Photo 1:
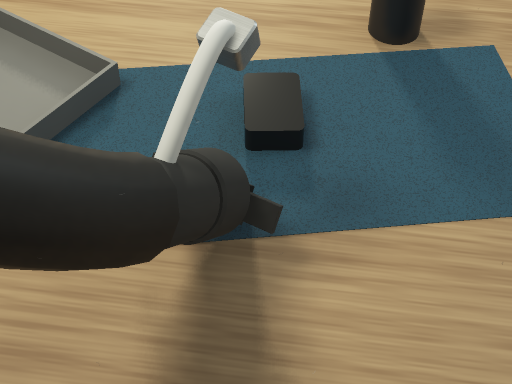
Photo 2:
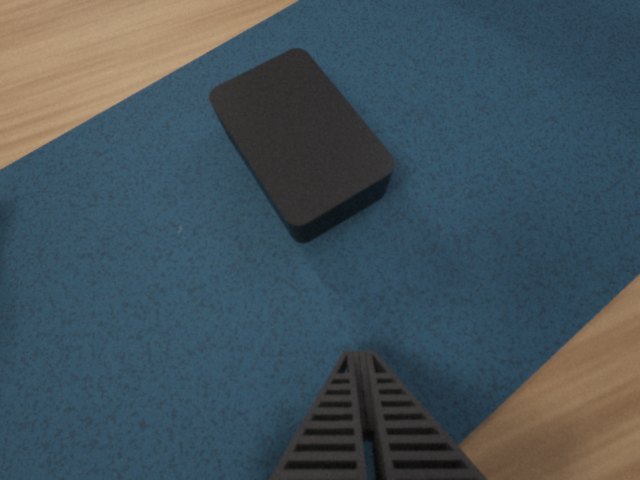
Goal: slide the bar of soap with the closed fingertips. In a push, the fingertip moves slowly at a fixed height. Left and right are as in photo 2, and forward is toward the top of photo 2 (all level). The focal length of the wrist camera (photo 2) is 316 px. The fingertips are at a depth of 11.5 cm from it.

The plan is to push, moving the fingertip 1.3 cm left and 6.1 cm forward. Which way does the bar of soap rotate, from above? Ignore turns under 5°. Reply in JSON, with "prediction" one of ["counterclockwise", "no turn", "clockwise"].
{"prediction": "no turn"}

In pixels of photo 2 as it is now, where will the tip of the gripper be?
(322, 204)
